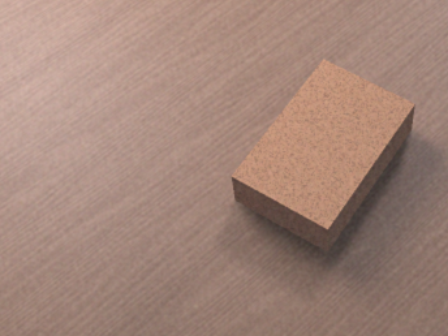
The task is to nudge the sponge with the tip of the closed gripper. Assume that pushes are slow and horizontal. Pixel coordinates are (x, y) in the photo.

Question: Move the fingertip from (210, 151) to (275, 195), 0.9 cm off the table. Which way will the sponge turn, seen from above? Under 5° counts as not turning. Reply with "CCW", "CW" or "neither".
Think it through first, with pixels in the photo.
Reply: In the photo, it goes mostly right.
The center of mass is at (325, 151). Projected to the push's height, it's at (325, 156).
The push's line passes below the center of mass.
Pushing right, below the center of mass, turns it counterclockwise.
Answer: CCW
